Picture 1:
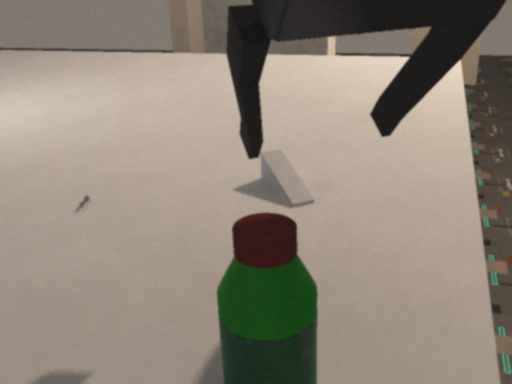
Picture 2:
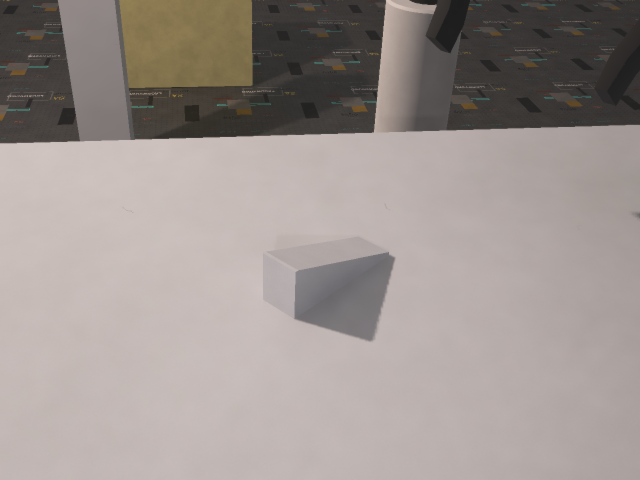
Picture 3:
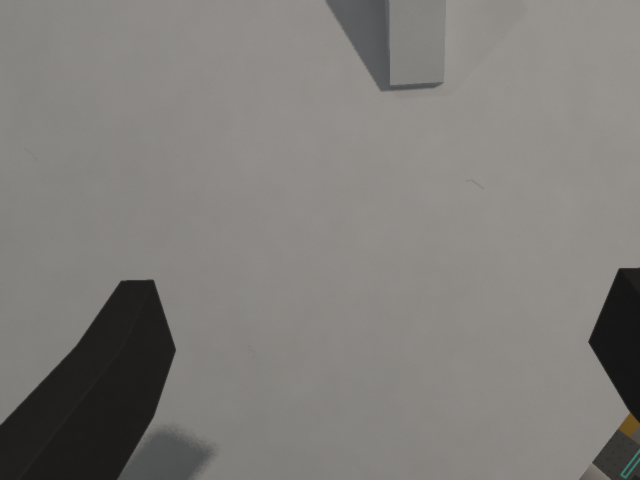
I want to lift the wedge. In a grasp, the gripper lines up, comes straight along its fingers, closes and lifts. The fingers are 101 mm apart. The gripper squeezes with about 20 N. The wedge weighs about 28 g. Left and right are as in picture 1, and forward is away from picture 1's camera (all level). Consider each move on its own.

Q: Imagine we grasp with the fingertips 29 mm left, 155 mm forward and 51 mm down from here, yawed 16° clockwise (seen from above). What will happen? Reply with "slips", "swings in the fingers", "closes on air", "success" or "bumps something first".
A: closes on air

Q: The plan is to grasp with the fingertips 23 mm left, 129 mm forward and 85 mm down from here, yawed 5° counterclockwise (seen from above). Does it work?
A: Yes

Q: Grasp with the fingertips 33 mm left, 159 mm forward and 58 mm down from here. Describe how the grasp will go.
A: The fingers miss it, and close on air.

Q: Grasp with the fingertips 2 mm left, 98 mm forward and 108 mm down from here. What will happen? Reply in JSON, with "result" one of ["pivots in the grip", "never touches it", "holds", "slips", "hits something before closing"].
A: {"result": "hits something before closing"}
